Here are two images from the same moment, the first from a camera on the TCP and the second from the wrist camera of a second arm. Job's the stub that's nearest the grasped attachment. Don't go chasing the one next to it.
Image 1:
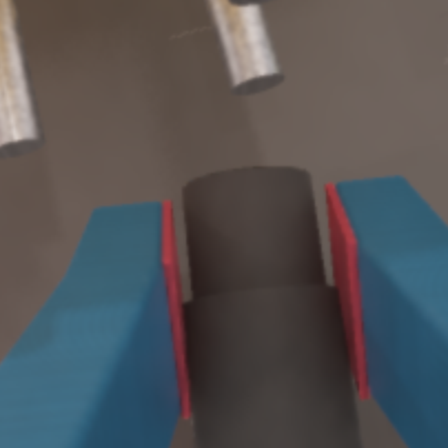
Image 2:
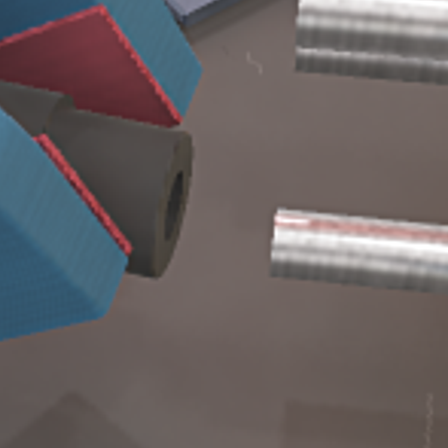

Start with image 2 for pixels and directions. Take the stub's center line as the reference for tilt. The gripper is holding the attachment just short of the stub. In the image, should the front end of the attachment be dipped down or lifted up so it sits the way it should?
up
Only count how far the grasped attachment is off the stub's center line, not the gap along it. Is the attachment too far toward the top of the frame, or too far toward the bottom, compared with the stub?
Too far toward the top
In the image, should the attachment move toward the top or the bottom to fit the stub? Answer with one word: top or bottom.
bottom
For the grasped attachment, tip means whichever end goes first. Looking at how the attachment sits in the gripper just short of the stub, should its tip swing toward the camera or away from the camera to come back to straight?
Its tip should swing 7° away from the camera.
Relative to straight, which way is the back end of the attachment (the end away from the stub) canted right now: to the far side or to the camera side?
Far side
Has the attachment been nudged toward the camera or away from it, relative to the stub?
Away from it
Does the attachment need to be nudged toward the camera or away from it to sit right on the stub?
Toward it
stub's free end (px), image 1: [257, 84]
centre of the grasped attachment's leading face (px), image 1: [245, 180]
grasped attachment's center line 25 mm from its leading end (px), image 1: [271, 392]
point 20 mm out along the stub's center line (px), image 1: [303, 236]
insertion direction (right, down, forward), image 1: [-0.25, -0.89, 0.39]
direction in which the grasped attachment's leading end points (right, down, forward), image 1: [-0.09, -0.92, 0.38]
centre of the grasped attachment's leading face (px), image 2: [173, 206]
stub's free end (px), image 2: [273, 242]
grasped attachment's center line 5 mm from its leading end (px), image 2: [130, 197]
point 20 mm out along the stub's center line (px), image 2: [90, 224]
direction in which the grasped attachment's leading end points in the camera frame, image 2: [0.95, 0.24, -0.18]
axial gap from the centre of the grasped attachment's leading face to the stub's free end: 11.4 mm
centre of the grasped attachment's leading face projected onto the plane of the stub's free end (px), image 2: [276, 216]
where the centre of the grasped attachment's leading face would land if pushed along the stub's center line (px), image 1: [221, 96]
